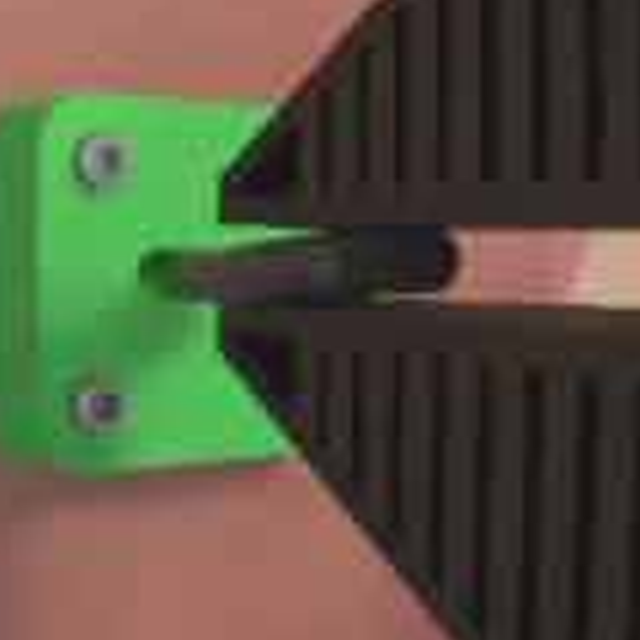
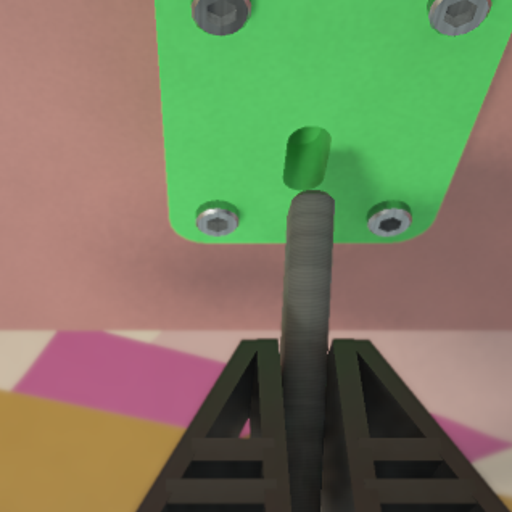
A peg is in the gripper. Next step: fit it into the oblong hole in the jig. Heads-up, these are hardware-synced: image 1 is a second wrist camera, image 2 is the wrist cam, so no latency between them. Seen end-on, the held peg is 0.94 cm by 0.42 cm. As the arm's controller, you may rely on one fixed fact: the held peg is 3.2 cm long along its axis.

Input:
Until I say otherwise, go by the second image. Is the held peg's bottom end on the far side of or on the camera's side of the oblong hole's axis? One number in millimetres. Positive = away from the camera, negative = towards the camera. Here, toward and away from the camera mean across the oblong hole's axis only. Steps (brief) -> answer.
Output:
The second image: tip at x=310, y=203, oblong hole at x=306, y=160
The first image: tip at x=227, y=278, oblong hole at x=182, y=275
Let g be the gap along the axis, d the offset away from the second image's camera, and s the offset to the right in the second image
s ≈ 0.1 mm
In the second image it looks 4.2 mm out along the axis: 0.75 g + 0.67 d = 4.2
In the first image it looks 3.6 mm out along the axis: 0.62 g - 0.77 d + 0.15 s = 3.6
Solving: g = 5.7 mm, d = -0.1 mm
Answer: -0.1
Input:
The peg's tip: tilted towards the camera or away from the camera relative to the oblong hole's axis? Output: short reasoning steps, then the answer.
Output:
If it were straight, the peg would be seen about 51° from end-on
It's seen about 72° from end-on
Its tail end leans 72 - 51 = 21° away from the camera, so its tip points towards the camera
Answer: Towards
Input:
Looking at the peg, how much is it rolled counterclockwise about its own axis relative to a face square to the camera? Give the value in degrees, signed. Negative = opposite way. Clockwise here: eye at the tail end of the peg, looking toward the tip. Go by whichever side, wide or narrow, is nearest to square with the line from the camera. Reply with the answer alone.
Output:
-6
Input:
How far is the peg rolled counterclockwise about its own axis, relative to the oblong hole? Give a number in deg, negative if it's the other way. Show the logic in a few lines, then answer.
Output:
Across its tip, its midline runs from x=295, y=202 to x=325, y=204
Matched to the oblong hole, that would run from x=295, y=202 to x=325, y=204
So it's rolled about 0°
Answer: 0
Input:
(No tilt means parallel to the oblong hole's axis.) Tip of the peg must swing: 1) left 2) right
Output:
1
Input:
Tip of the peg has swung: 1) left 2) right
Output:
2
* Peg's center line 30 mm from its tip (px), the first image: x=383, y=261
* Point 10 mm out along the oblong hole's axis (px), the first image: x=261, y=278
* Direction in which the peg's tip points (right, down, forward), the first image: [-0.35, 0.04, 0.94]
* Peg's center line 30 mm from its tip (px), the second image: x=295, y=504
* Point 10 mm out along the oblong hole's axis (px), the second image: x=312, y=238
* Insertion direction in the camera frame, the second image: [0.00, -0.89, 0.45]
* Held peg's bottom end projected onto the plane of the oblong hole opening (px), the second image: x=307, y=159
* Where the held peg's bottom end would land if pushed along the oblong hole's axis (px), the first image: x=183, y=276
